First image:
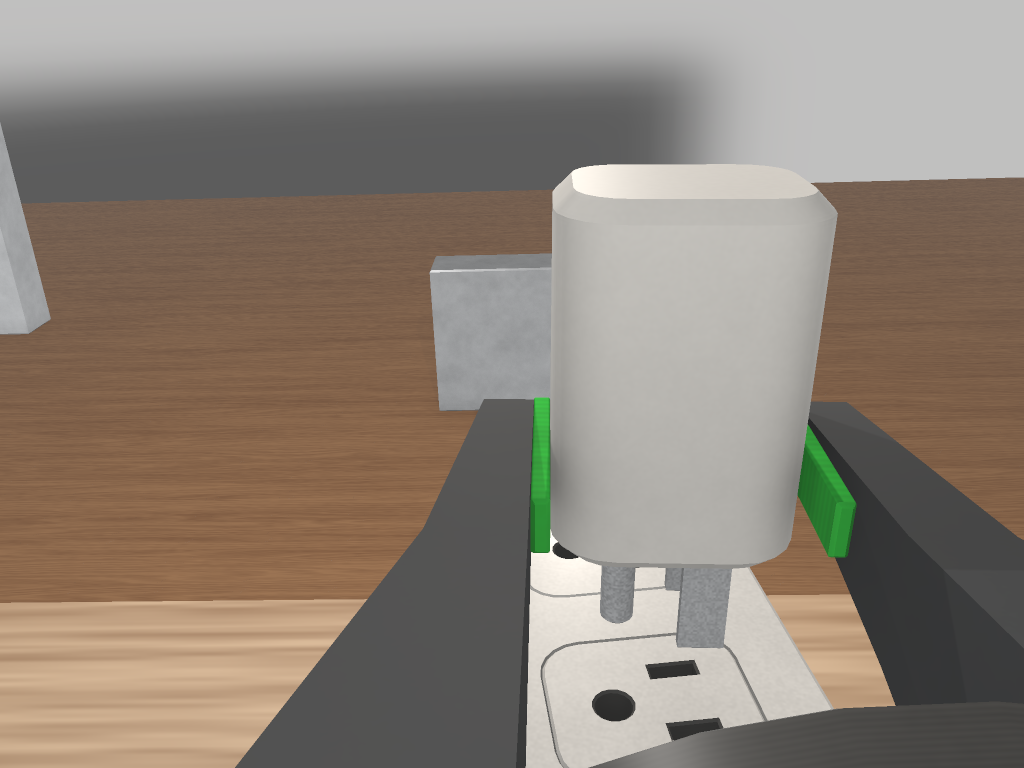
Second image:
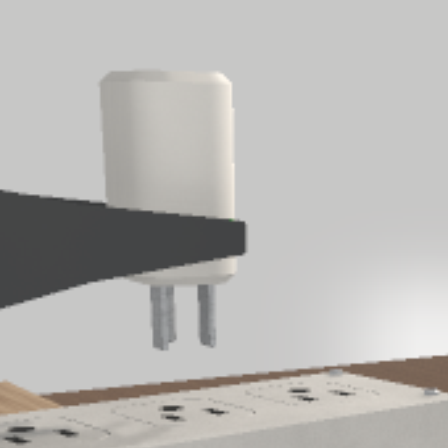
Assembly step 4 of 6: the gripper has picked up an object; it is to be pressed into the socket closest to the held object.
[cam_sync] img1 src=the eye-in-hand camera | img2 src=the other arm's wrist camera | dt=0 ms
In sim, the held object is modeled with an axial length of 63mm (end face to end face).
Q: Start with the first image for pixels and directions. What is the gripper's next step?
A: Roll the object 8 deg counterclockwise, as seen from its upper end. Shift the object 1.0 mm to the far side. Then push it straight in.
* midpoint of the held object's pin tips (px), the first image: [656, 615]
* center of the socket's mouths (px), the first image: [651, 701]
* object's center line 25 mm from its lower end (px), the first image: [667, 465]
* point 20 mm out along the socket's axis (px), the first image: [655, 595]
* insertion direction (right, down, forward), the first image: [0.03, 0.91, 0.40]
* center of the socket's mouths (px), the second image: [183, 411]
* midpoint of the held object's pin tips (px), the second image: [176, 344]
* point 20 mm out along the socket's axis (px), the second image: [179, 332]
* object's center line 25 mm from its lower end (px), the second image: [171, 241]
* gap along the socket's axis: 17.2 mm
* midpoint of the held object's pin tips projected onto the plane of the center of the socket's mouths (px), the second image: [179, 412]
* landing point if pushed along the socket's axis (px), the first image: [652, 706]
